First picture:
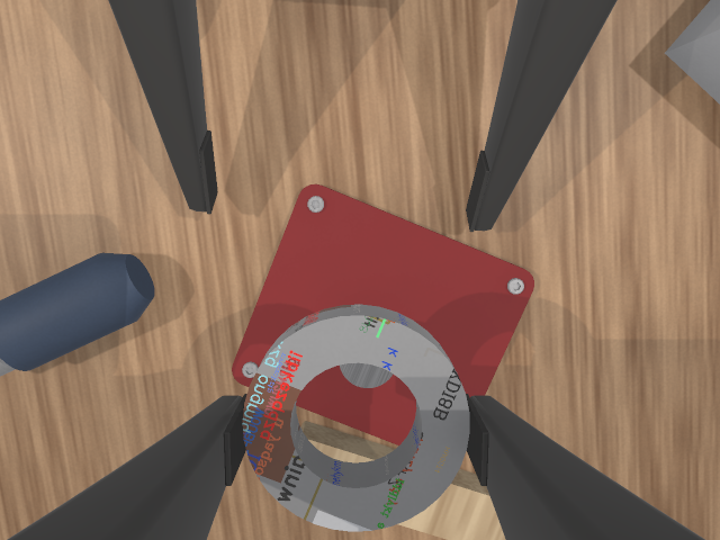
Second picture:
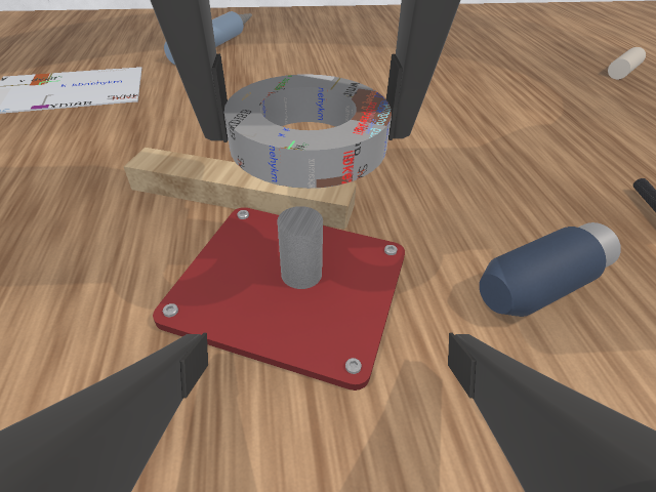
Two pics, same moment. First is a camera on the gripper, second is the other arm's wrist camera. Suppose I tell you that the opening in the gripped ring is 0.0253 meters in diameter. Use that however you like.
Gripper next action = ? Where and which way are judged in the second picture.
It's lined up and straight, so slide it straight on.
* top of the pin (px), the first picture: [367, 360]
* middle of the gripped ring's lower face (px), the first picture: [356, 406]
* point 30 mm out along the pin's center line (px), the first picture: [370, 403]
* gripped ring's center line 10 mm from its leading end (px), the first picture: [356, 425]
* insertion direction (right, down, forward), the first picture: [0.00, -0.15, 0.99]
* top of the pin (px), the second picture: [300, 220]
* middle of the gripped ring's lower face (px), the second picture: [308, 143]
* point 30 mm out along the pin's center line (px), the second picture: [297, 135]
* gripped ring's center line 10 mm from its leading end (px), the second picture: [308, 109]
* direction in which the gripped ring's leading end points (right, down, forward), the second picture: [-0.03, 0.72, 0.69]
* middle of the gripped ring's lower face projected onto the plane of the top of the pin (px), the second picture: [309, 216]
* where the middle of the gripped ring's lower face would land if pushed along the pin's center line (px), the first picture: [356, 367]
